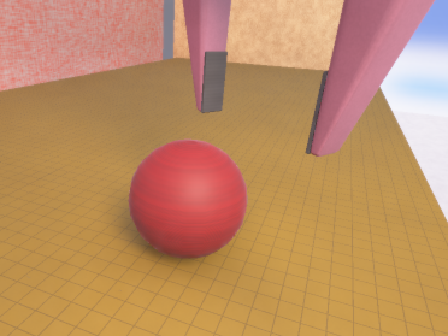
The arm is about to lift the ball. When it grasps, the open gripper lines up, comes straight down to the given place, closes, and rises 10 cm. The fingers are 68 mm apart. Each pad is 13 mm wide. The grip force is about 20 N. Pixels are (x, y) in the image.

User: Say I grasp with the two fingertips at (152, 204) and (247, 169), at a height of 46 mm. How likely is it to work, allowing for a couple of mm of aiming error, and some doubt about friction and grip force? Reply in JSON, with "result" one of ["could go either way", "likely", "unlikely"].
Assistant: {"result": "could go either way"}
